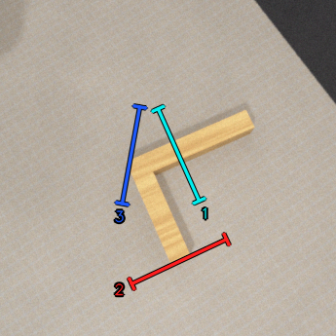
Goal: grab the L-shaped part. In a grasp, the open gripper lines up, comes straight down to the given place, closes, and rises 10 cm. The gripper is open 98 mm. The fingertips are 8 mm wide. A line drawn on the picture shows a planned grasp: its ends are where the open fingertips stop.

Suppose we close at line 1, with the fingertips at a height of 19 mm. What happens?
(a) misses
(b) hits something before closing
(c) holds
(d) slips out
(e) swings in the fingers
c
